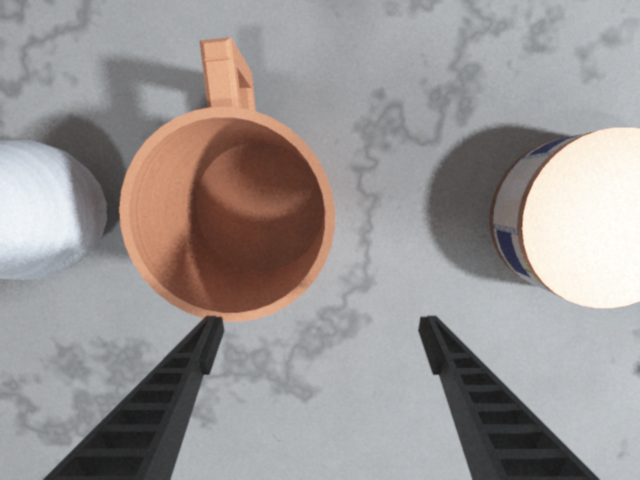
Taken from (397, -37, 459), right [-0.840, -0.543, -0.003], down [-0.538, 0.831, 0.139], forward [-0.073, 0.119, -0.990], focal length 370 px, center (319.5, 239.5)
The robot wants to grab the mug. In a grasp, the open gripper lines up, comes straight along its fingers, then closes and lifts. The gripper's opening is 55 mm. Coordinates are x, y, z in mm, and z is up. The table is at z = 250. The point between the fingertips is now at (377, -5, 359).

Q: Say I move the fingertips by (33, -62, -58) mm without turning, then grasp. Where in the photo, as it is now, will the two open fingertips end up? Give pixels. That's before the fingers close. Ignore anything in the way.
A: (269, 108) and (402, 108)

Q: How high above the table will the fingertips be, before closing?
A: 51 mm

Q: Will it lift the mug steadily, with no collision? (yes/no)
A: no

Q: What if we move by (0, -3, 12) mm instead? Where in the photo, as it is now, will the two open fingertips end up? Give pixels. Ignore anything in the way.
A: (217, 329) and (439, 330)
